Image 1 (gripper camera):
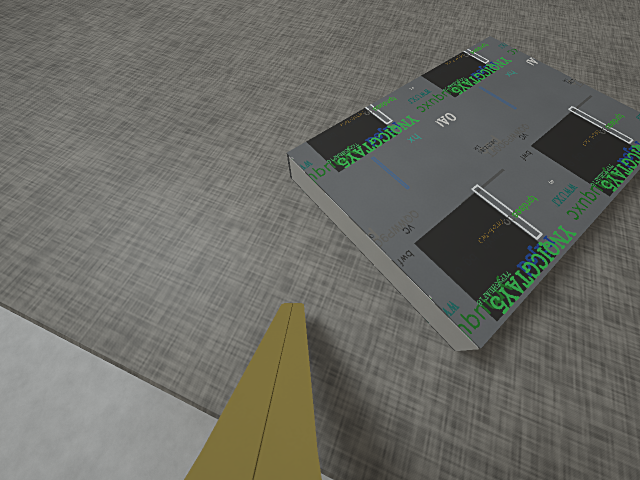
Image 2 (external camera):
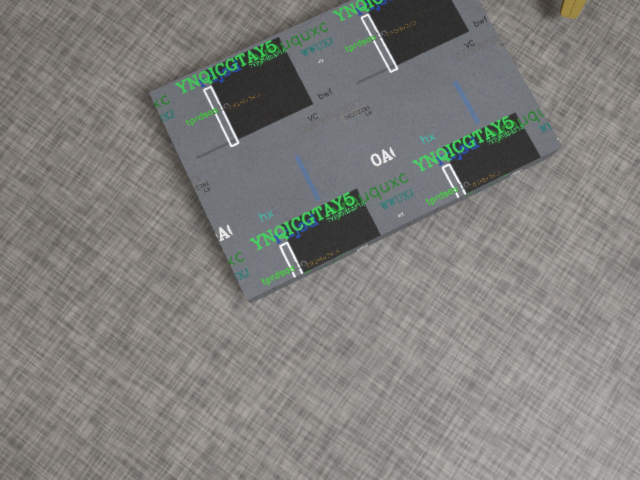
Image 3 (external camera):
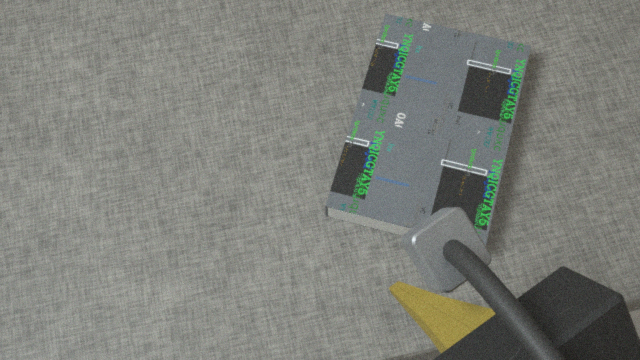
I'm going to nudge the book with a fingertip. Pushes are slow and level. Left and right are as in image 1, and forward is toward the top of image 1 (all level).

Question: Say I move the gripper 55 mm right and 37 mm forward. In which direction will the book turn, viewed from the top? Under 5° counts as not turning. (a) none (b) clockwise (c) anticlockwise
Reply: a

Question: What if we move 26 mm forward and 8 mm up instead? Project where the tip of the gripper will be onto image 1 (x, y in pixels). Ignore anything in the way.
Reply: (294, 244)

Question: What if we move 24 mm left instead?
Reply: (236, 306)
